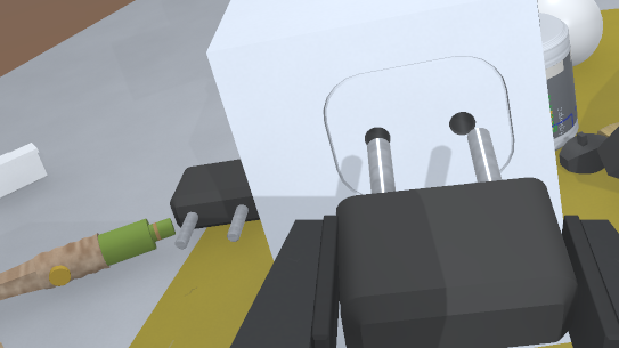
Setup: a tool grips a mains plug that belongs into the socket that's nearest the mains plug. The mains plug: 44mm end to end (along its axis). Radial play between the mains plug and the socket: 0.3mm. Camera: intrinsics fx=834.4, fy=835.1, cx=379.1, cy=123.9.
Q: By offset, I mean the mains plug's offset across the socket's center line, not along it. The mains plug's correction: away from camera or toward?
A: Away from the camera.
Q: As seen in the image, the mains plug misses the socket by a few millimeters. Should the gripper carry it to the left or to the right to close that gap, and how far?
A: To the left, 1.5 mm
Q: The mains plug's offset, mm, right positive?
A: 1.5 mm
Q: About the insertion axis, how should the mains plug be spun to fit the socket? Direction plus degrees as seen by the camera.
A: CCW 6.7°
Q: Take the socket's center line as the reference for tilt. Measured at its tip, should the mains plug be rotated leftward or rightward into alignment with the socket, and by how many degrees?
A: Rightward, 2.8°
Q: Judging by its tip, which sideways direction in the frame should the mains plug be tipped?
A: Right
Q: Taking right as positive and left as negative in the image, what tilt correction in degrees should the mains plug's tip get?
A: 2.8°
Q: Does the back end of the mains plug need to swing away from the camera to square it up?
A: No
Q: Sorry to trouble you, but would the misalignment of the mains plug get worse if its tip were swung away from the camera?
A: No
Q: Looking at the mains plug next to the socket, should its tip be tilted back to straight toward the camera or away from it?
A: Its tip should be tilted back away from the camera.
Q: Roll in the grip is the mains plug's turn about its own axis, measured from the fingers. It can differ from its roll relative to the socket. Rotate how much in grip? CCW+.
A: -4.3°
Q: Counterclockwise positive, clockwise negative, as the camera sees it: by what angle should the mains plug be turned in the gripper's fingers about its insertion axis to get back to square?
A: -4.3°
